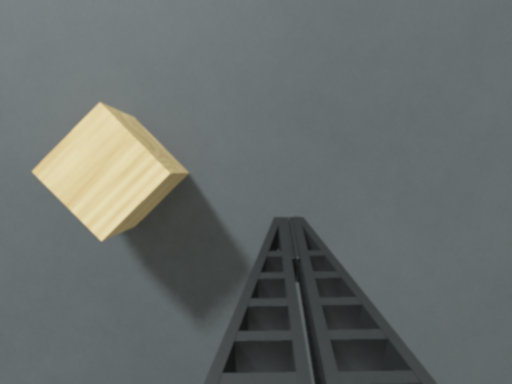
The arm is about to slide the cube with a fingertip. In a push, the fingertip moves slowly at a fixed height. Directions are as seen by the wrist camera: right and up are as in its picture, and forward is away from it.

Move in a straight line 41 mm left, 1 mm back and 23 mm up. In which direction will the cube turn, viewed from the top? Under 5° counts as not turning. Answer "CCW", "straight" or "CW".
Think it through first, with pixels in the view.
The push goes from (288, 228) to (170, 160).
In the view, it goes mostly left.
The center of mass is at (119, 172).
The push's line passes above the center of mass.
Pushing left, above the center of mass, turns it counterclockwise.
Answer: CCW

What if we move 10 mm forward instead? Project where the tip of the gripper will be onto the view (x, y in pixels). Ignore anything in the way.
(285, 225)
